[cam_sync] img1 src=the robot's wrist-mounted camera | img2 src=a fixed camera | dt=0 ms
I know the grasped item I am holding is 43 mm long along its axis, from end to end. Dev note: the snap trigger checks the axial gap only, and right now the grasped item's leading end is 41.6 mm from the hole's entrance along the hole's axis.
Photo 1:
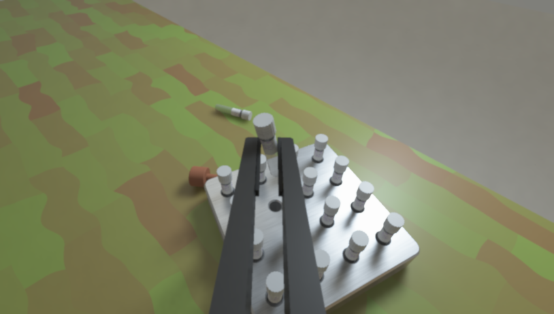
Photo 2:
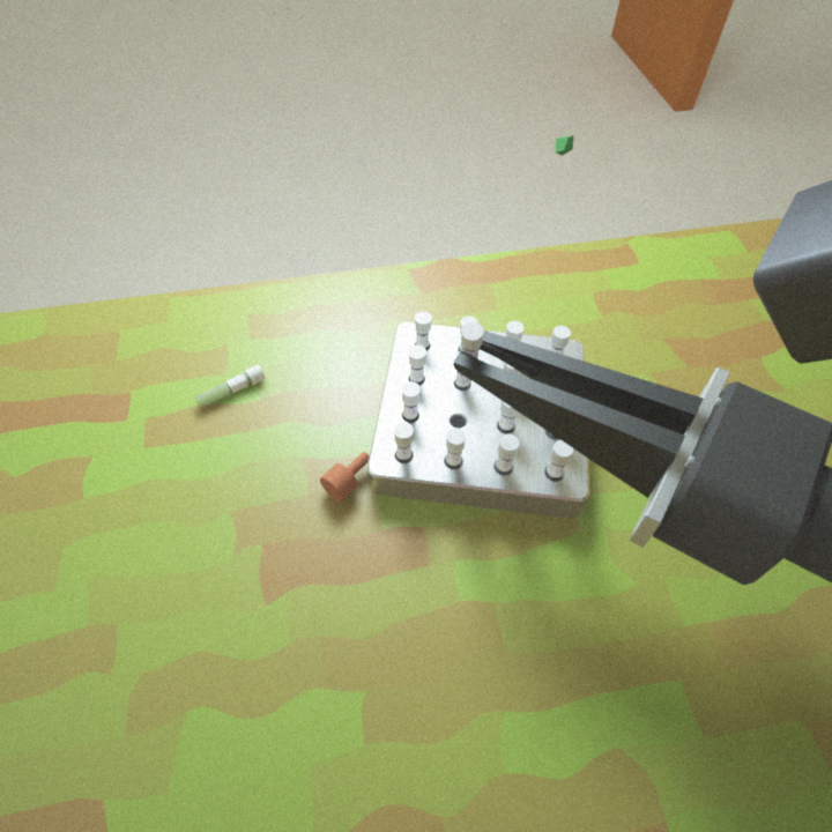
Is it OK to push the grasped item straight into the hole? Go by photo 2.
No. Swing the grasped item's tail end 11 degrees away from the viewer, pivoting on its tip. Shift the grasped item 3 mm to the left and 1 mm away from the viewer. Then push it straight in.
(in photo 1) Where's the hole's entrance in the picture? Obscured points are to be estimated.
[275, 205]
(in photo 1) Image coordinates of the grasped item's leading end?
[276, 171]
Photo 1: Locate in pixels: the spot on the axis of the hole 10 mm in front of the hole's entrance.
[275, 197]
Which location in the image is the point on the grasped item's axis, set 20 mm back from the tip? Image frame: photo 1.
[271, 150]
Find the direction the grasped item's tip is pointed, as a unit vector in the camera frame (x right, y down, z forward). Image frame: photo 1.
[0.16, 0.63, 0.76]
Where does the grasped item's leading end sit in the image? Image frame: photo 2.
[468, 376]
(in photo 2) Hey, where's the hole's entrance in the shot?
[458, 420]
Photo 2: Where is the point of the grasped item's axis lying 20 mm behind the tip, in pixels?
[470, 356]
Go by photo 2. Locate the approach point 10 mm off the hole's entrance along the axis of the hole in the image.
[459, 410]
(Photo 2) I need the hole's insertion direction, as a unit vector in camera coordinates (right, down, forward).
[-0.01, 0.60, 0.80]
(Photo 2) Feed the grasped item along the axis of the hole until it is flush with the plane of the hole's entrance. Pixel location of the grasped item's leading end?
[462, 423]
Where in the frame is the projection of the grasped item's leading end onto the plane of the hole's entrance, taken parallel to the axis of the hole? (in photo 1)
[275, 209]
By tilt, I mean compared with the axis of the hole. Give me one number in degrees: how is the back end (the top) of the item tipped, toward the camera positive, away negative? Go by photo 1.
+4°
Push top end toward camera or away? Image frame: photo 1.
away
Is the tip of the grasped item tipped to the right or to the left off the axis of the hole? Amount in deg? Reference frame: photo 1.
right, 11 degrees
